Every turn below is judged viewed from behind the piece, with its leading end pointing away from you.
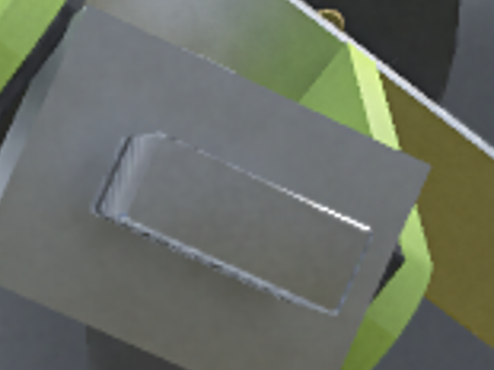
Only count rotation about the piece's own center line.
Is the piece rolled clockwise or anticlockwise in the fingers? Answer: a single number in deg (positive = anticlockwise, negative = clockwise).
-12
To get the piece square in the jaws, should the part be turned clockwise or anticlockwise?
Anticlockwise
